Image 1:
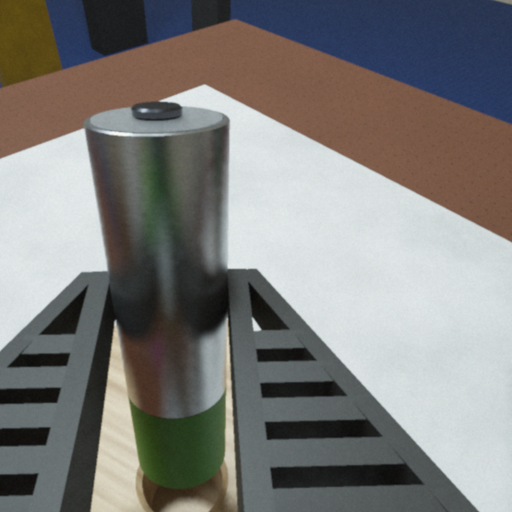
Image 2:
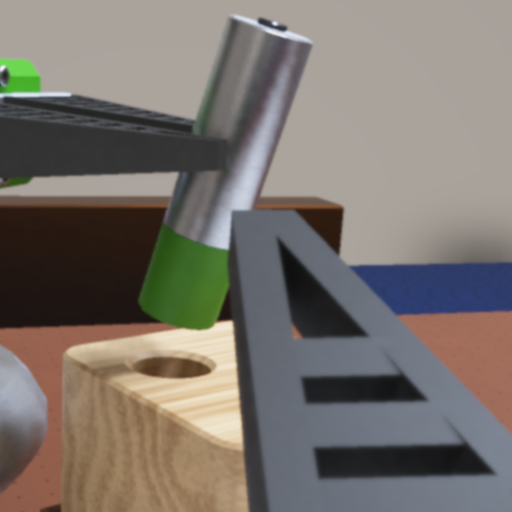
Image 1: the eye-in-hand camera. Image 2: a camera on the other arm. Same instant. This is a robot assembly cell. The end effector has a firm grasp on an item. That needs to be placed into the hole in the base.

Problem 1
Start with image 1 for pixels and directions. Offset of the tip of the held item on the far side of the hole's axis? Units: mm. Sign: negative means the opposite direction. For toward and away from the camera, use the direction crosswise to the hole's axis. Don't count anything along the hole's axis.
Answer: 1.0
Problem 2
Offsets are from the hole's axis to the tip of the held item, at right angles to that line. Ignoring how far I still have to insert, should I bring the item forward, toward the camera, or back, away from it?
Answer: I should bring it forward.
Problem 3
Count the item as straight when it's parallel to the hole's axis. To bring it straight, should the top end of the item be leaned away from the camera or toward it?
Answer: Lean it 15.7 degrees toward the camera.
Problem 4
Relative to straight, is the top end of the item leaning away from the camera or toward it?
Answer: It leans 15.7 degrees away from the camera.
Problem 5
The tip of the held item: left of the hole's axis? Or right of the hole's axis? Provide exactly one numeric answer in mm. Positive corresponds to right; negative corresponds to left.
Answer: 0.9
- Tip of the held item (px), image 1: (182, 451)
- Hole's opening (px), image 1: (182, 477)
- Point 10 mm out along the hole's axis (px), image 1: (179, 461)
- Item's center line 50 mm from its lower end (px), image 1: (165, 228)
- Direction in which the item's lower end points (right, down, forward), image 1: [0.00, 0.82, 0.57]
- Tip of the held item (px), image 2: (176, 312)
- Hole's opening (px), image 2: (171, 363)
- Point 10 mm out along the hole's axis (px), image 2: (173, 322)
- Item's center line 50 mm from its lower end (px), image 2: (247, 99)
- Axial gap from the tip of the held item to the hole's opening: 12.6 mm
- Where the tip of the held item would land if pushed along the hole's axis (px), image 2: (174, 365)
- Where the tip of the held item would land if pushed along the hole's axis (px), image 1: (185, 472)
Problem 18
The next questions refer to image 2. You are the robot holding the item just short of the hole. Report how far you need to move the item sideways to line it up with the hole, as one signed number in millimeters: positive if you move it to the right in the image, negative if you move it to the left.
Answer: -0.8 mm
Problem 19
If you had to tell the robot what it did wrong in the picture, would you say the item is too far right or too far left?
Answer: I'd say it's too far right.
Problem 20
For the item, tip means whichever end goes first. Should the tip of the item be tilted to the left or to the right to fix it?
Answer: The tip should be tilted to the right.
